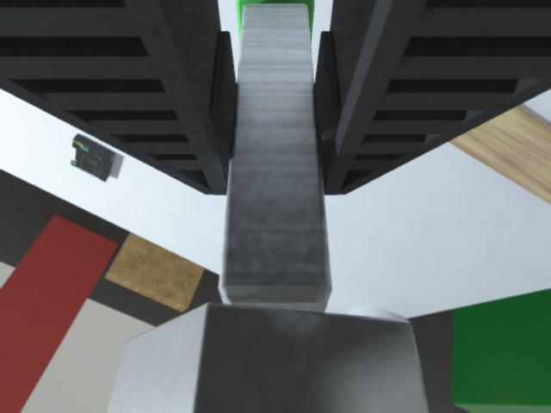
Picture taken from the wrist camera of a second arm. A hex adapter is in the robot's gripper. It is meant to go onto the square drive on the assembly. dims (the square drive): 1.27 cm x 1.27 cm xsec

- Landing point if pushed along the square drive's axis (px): x=279, y=305
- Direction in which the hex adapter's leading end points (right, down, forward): [0.03, -0.83, 0.55]
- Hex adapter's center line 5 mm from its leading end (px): x=278, y=404
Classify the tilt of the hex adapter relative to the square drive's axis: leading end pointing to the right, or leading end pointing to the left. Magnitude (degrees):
2° right
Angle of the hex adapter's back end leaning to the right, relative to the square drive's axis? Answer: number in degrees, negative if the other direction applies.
-2
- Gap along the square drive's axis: 0.5 cm
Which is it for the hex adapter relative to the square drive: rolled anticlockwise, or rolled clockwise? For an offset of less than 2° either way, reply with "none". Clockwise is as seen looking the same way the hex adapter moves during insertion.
Clockwise
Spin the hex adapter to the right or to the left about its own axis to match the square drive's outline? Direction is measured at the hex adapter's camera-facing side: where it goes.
Left
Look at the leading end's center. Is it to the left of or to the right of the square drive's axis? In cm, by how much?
0.0 cm
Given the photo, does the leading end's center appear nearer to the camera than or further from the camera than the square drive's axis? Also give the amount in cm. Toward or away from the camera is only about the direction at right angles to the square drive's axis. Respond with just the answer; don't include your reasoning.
0.4 cm nearer
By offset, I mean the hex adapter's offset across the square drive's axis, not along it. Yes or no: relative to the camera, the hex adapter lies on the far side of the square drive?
No
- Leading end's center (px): x=279, y=351
